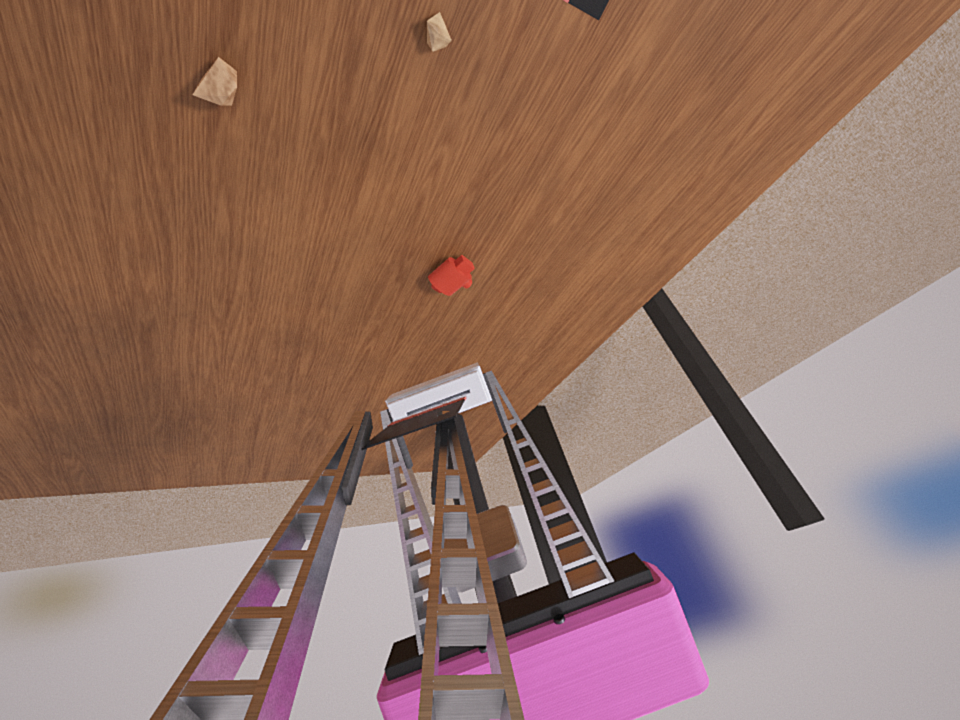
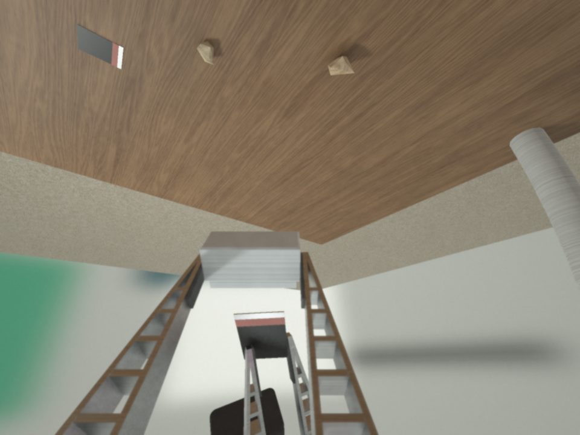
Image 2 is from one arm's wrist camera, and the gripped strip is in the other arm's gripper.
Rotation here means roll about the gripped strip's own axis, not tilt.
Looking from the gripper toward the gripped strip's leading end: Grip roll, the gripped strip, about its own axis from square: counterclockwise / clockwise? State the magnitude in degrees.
counterclockwise, 20°
